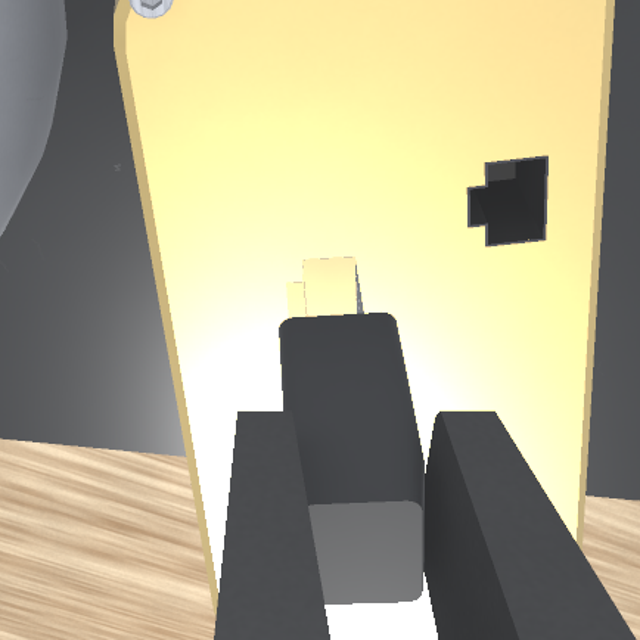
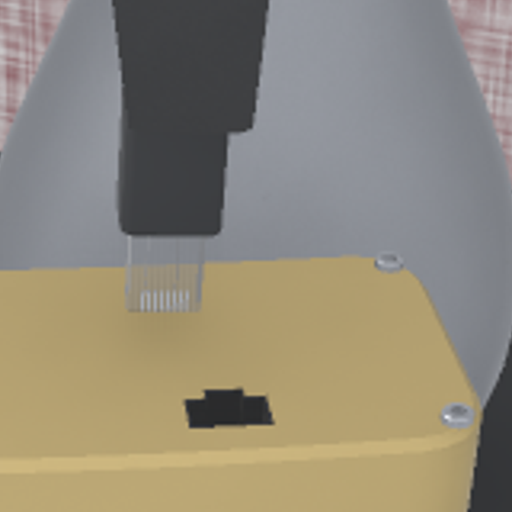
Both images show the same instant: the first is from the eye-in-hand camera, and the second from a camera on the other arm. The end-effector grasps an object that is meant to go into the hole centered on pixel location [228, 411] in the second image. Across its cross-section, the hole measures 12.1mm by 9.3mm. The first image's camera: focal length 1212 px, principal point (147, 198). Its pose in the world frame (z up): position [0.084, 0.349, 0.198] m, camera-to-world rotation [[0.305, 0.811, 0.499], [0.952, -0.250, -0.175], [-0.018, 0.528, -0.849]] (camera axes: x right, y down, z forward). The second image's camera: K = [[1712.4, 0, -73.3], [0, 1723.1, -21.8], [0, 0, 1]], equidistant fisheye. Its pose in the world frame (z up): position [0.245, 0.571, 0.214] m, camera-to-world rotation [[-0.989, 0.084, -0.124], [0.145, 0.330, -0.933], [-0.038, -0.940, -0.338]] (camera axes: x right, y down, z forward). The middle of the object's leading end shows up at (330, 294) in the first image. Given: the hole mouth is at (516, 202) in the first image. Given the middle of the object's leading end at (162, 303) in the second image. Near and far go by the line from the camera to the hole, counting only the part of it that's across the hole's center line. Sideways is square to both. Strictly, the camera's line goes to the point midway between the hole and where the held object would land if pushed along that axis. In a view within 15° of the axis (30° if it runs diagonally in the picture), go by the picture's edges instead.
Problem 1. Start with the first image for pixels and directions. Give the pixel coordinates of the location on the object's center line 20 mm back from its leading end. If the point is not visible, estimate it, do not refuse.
(342, 394)
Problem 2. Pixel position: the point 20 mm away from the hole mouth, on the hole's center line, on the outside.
(558, 296)
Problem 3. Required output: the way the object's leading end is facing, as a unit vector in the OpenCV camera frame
[0.06, -0.50, 0.87]
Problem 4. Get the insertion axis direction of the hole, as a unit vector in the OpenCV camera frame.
[0.02, -0.53, 0.85]
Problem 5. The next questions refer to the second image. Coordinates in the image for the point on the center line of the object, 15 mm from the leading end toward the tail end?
(167, 219)
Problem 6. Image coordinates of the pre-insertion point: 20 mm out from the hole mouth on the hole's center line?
(234, 297)
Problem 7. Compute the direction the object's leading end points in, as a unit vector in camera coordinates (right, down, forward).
[-0.01, 0.95, 0.30]
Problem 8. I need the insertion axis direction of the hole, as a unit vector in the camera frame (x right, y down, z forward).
[0.04, 0.94, 0.34]
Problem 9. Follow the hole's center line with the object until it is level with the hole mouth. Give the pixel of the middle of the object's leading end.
(161, 329)
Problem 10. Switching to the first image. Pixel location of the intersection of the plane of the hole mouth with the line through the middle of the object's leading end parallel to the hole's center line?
(326, 272)
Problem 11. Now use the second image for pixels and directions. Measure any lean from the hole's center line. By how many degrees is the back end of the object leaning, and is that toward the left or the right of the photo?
2°, toward the right.
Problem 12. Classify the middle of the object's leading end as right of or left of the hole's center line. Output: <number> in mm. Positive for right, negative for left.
-11.1
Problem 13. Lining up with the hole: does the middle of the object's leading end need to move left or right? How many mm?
11.1 mm right
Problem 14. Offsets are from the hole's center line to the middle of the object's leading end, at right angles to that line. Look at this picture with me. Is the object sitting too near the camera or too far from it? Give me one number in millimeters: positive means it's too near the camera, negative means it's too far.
-23.1 mm
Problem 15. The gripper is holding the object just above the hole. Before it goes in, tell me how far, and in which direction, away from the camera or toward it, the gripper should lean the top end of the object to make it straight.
2 degrees, toward the camera
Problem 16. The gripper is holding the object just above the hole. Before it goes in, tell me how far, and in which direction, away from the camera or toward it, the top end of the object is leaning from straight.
2 degrees, away from the camera
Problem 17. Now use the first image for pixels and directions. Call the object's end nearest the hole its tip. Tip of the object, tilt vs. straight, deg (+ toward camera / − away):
-3°
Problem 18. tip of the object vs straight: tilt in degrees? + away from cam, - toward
+3°
